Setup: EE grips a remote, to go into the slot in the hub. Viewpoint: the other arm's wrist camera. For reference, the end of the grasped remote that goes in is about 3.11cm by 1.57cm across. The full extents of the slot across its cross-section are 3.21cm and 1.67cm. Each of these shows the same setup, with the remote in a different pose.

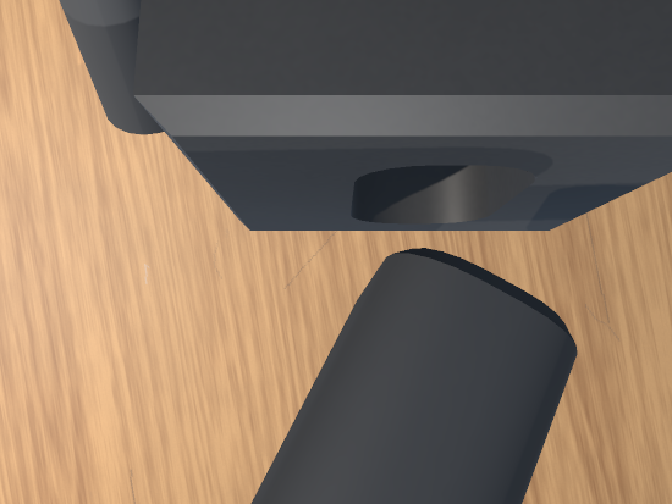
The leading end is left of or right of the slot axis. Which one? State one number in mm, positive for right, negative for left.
1.7

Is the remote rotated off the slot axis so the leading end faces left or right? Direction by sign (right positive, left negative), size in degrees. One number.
26

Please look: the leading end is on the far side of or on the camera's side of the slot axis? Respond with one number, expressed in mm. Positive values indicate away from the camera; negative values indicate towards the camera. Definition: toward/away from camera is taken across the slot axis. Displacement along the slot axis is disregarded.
-8.4

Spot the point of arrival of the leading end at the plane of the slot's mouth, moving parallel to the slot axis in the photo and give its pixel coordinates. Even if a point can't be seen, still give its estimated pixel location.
(447, 183)

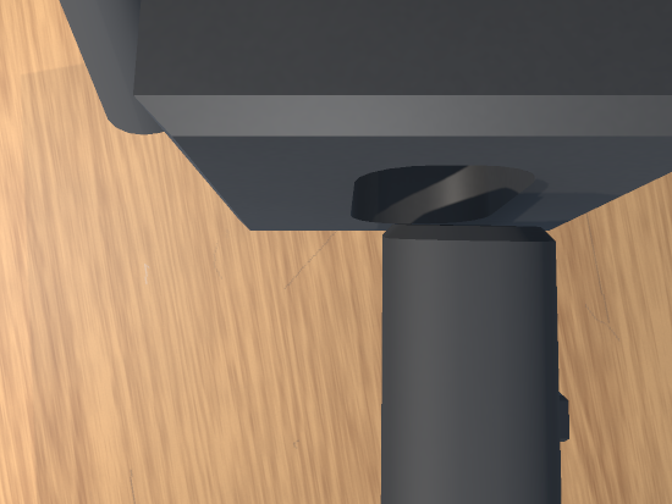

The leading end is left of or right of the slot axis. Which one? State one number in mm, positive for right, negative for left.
2.6

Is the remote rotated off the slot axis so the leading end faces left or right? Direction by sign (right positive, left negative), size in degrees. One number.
2

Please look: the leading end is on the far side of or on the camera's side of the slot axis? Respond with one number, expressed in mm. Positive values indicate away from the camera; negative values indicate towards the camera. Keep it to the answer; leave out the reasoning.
2.0

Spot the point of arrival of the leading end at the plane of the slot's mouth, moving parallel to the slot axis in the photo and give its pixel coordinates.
(455, 203)

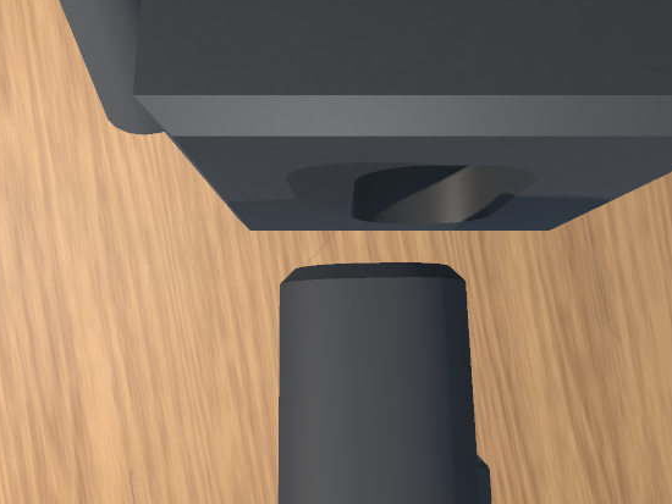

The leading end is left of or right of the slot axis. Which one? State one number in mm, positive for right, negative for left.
-6.2

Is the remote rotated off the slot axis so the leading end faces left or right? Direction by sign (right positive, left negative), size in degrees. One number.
-1

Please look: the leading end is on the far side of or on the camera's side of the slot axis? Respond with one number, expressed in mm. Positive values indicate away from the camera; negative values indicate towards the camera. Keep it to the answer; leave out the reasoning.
-4.2

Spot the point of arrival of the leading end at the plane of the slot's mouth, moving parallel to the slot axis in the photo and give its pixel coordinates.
(370, 194)

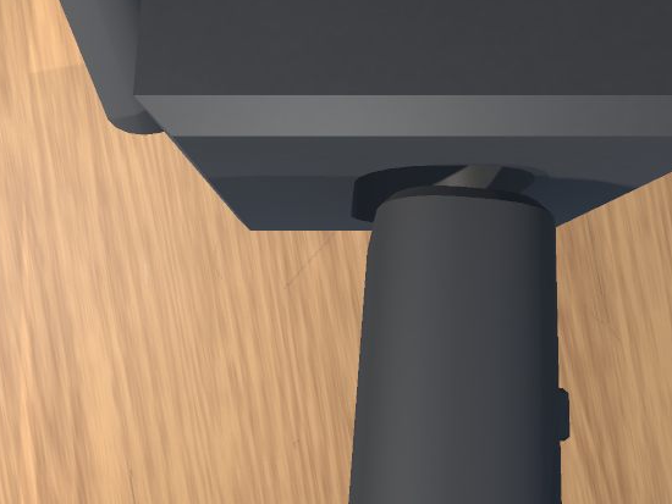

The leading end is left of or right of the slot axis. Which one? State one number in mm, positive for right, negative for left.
1.7

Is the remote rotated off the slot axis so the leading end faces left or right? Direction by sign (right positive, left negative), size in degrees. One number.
4

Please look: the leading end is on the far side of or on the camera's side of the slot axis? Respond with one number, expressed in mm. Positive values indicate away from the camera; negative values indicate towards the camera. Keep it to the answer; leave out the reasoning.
-1.2

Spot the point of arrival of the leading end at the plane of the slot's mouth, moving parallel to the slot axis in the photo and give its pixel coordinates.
(447, 198)

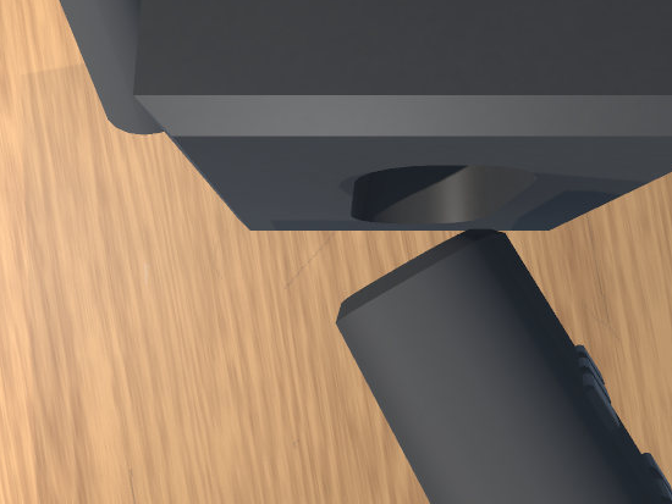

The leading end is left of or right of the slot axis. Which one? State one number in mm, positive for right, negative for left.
-0.9

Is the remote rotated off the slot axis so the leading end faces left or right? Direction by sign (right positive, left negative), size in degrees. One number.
-28

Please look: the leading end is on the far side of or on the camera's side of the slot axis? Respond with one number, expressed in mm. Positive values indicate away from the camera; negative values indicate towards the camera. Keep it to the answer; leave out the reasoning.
-2.3

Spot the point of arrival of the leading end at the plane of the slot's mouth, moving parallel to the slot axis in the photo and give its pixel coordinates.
(422, 196)

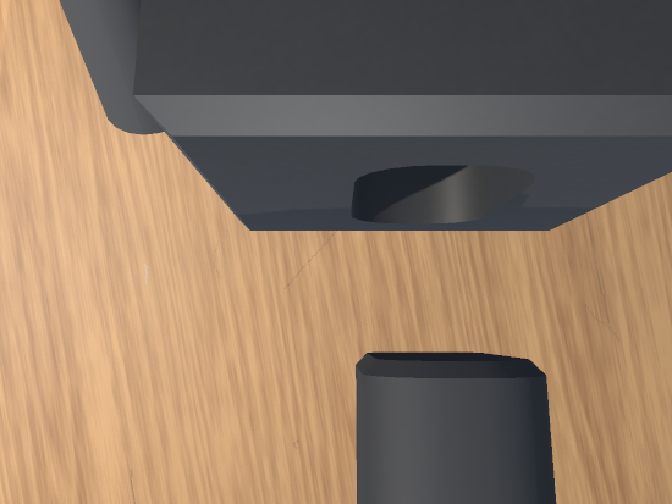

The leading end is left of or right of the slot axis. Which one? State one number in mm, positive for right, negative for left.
0.0

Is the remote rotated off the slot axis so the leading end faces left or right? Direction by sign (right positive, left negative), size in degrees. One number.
0

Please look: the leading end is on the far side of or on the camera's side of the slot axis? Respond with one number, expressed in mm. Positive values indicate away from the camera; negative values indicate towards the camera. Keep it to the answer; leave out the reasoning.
0.0

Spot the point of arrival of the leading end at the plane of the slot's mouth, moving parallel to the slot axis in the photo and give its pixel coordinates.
(431, 200)

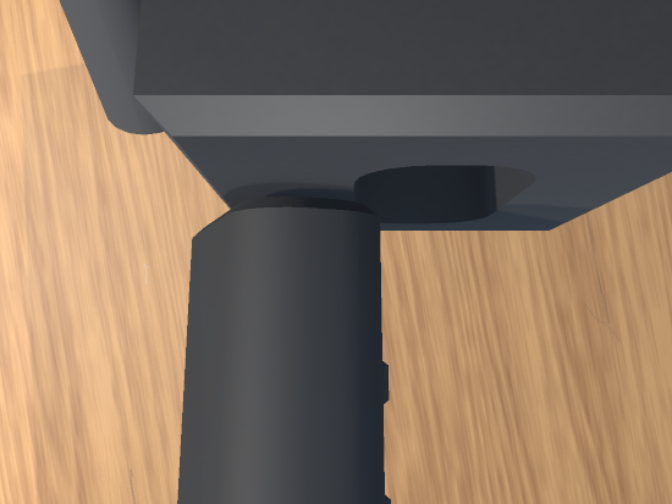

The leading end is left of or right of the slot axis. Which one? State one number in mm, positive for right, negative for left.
-16.8

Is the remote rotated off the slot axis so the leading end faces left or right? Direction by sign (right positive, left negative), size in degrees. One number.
0

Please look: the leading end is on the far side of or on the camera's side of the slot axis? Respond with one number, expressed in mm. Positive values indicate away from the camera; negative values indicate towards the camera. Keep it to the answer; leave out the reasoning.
5.2

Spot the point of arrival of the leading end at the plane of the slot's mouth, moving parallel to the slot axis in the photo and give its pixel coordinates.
(277, 209)
